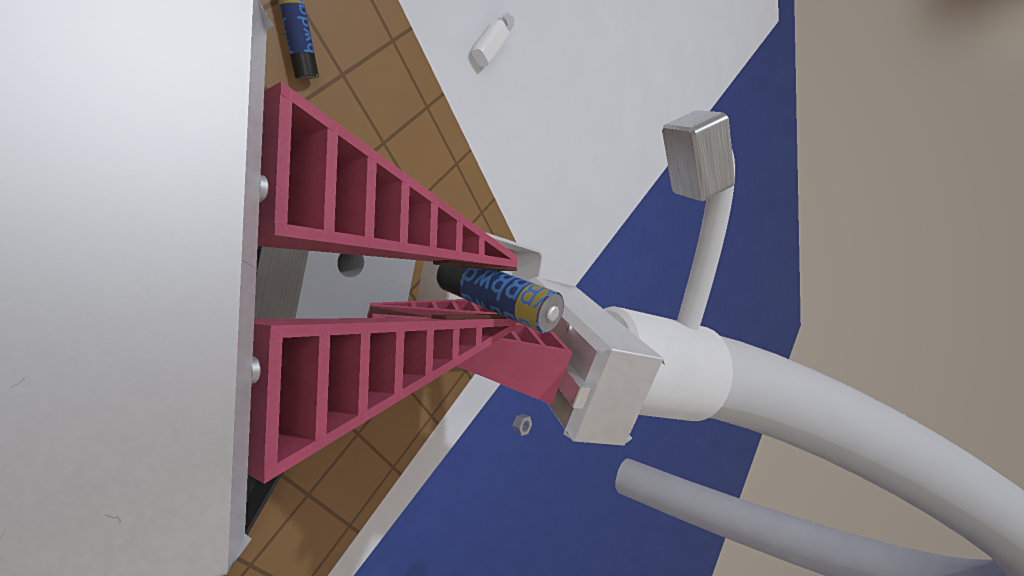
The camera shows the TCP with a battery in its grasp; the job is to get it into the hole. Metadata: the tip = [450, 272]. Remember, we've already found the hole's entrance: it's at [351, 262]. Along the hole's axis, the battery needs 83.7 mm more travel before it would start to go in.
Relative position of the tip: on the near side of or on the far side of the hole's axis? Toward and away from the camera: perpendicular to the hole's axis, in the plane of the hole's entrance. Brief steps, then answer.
Tip at [450, 272], hole at [351, 262]
Gap along the axis ≈ 83.7 mm
Pushed straight in, it lands at [335, 254]
Its miss has a component of 16.6 px to the near side
Scale that way ≈ 1.81 px/mm
Offset = 16.6 / 1.81 = 9.2 mm
Answer: Near side
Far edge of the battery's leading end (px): [463, 274]
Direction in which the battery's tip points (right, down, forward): [-0.74, -0.28, 0.62]
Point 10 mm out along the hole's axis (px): [362, 264]
